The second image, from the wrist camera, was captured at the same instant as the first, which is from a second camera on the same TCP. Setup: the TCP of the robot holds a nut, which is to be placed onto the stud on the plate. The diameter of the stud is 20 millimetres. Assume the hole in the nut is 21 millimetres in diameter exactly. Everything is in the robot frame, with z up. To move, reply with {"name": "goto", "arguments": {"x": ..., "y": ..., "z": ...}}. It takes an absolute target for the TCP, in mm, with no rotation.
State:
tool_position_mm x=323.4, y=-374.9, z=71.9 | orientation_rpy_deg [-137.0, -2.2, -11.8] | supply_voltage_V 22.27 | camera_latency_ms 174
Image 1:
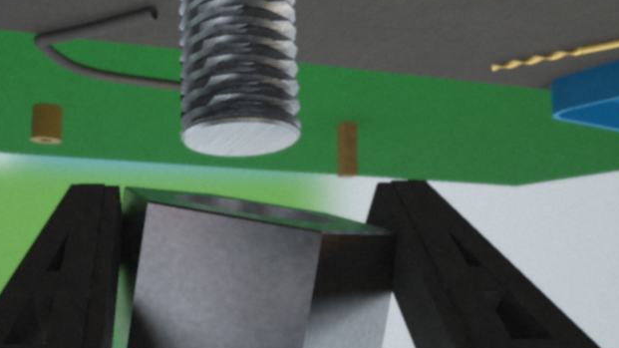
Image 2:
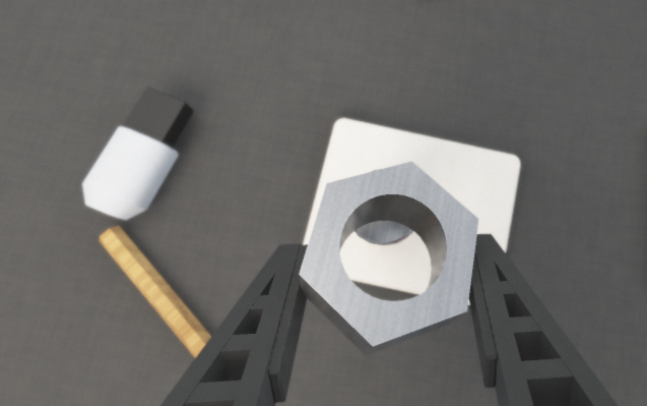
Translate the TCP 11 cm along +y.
{"name": "goto", "arguments": {"x": 323.4, "y": -264.9, "z": 71.9}}
